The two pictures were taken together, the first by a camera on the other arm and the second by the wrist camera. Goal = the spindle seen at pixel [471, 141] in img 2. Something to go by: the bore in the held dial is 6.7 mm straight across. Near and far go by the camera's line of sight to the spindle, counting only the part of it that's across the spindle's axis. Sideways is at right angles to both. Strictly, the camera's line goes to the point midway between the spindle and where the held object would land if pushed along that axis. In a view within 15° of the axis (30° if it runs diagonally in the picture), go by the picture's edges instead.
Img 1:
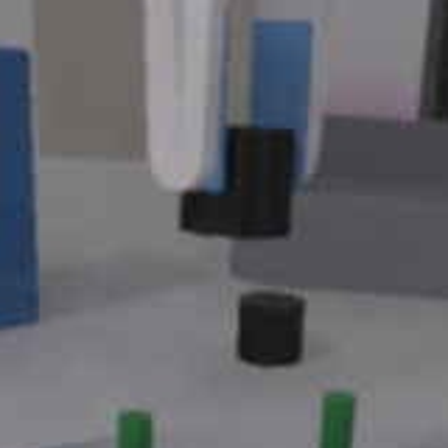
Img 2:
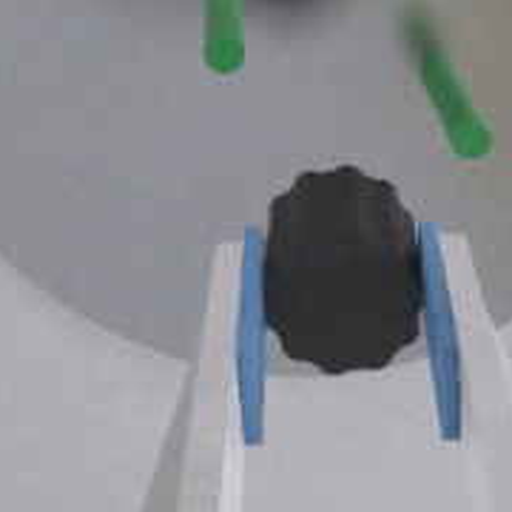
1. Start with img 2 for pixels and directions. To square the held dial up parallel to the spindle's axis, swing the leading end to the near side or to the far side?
Far side
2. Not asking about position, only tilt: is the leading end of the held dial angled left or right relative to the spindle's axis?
Right
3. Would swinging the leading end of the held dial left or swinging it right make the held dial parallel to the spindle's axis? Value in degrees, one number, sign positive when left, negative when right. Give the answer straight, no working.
5
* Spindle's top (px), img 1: [135, 415]
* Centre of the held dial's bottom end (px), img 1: [234, 232]
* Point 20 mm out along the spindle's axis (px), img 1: [135, 304]
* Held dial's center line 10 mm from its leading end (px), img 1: [236, 173]
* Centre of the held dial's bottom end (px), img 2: [339, 231]
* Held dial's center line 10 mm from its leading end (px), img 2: [341, 271]
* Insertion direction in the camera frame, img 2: [0.01, -0.26, 0.96]
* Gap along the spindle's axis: 29.5 mm
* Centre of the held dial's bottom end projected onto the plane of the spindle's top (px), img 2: [321, 145]
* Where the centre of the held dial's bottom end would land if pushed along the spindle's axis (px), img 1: [227, 390]
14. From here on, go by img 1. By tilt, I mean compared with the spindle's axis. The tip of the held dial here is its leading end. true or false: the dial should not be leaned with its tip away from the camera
false
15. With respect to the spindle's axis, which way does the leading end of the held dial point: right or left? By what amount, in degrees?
0 degrees
